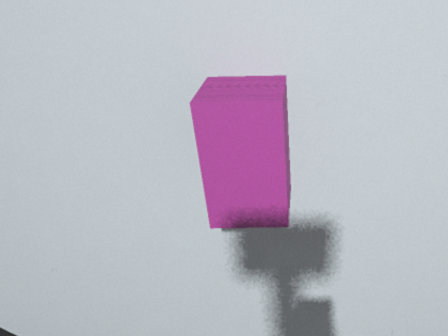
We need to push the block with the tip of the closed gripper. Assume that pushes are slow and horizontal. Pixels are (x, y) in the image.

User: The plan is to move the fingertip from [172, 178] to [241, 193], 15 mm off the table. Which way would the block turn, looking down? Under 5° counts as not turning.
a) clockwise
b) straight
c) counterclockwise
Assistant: c

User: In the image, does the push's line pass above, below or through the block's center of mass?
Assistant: Below it

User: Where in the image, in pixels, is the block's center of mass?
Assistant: [248, 152]
